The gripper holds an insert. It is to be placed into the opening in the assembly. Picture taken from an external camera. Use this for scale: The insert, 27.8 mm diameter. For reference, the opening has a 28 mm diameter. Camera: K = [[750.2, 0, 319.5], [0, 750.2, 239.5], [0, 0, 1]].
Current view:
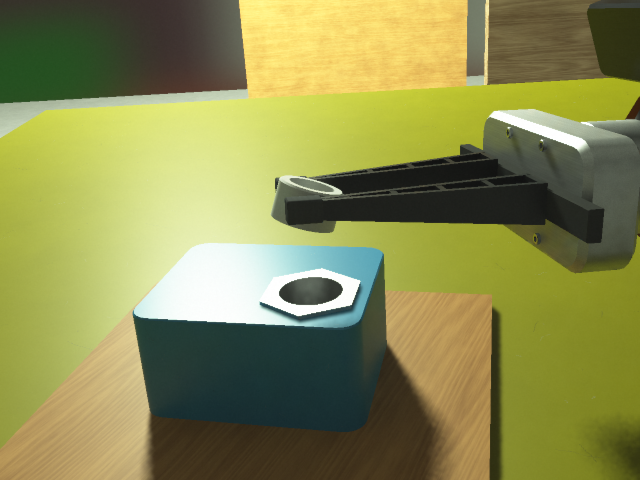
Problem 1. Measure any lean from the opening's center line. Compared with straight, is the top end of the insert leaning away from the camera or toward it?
Away
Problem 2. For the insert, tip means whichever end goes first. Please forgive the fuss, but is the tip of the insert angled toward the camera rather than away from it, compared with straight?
Yes
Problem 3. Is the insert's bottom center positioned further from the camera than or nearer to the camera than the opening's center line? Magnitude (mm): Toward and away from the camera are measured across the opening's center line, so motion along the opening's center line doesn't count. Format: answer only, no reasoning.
further, 4.2 mm
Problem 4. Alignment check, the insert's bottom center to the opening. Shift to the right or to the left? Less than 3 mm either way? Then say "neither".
neither
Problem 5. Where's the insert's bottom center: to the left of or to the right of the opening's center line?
left
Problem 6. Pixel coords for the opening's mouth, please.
(310, 290)
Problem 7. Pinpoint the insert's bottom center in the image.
(302, 221)
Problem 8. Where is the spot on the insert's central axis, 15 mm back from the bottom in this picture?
(311, 188)
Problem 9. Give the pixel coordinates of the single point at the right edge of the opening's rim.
(342, 288)
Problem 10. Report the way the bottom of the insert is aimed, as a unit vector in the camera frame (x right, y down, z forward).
[-0.25, 0.94, 0.24]
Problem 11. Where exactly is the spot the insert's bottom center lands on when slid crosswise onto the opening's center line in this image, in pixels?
(305, 225)
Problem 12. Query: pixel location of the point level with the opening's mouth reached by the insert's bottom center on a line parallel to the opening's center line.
(307, 286)
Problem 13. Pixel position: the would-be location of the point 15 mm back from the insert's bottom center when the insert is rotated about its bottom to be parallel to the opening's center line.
(299, 188)
